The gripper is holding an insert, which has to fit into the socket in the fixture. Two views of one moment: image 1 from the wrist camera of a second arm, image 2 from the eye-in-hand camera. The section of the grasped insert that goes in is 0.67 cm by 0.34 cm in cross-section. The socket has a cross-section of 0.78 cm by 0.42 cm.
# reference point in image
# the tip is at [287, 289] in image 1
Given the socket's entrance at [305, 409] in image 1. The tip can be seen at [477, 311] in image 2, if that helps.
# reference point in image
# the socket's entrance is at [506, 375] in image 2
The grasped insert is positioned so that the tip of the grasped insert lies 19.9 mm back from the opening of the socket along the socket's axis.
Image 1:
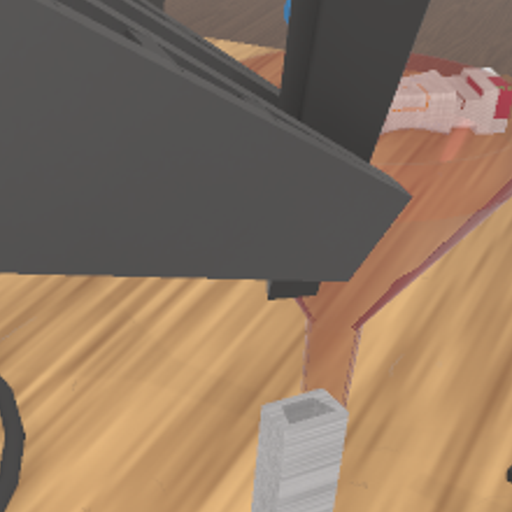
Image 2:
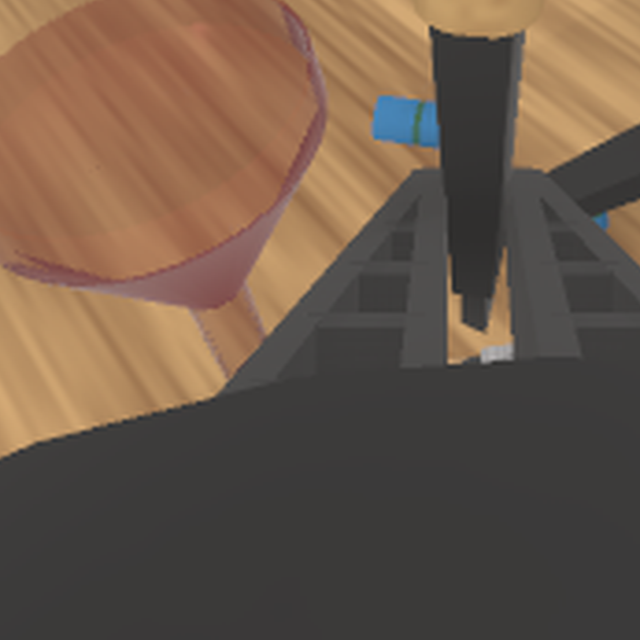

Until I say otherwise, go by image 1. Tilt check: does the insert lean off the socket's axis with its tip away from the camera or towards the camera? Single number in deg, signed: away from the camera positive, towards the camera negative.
9.1
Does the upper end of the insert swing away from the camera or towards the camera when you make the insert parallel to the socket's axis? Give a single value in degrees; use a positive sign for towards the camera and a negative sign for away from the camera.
-9.1
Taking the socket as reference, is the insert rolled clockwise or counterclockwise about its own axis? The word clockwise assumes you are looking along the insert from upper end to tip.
Clockwise
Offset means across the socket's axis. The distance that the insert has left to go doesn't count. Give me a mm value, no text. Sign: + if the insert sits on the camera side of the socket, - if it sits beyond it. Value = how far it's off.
3
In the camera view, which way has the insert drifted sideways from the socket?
To the left
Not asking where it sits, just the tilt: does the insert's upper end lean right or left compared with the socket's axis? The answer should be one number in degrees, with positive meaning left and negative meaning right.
-6.1
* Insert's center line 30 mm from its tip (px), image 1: [341, 71]
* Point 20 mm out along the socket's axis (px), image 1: [321, 282]
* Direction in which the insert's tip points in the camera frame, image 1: [-0.07, 0.69, 0.72]
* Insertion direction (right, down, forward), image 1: [0.00, 0.81, 0.59]
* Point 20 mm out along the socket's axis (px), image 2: [479, 280]
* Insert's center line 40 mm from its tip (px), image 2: [480, 74]
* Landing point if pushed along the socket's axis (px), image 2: [504, 406]
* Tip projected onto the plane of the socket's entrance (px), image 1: [273, 416]
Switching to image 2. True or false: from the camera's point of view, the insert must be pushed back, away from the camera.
True
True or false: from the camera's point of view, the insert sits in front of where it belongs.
True
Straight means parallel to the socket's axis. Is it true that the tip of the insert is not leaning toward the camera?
Yes
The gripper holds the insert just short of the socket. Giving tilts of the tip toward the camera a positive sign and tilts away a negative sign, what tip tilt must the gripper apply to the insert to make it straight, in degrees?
+2.7°
